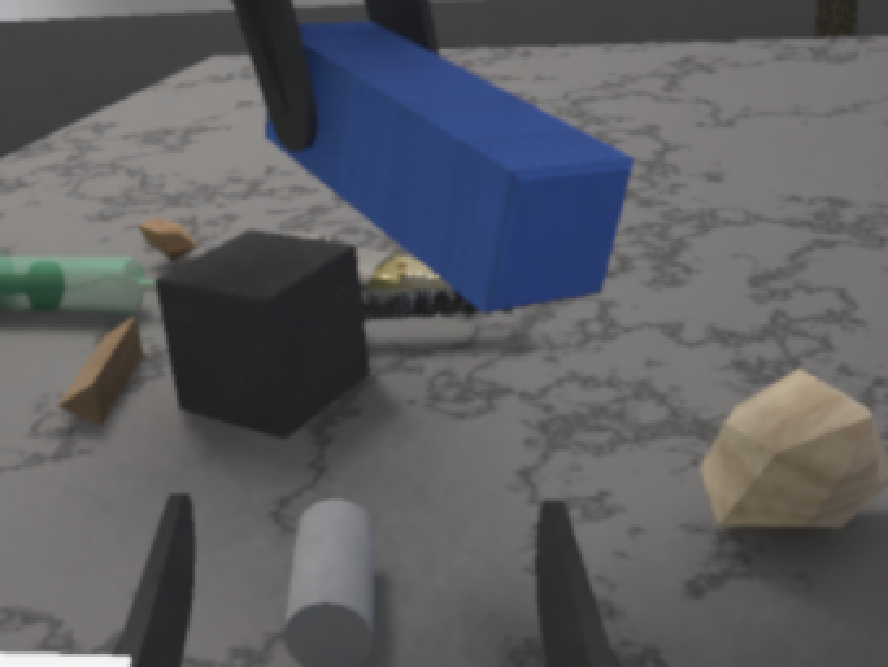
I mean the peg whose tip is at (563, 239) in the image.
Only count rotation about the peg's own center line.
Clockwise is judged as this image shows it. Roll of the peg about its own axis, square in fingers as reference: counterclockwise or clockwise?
Clockwise
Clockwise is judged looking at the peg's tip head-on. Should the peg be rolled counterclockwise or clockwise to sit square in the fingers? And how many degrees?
Counterclockwise, 8.9°
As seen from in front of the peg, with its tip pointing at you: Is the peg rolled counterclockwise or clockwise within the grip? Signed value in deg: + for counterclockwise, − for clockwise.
-8.9
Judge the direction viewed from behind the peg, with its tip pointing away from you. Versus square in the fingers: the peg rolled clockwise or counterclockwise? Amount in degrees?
Counterclockwise, 8.9°
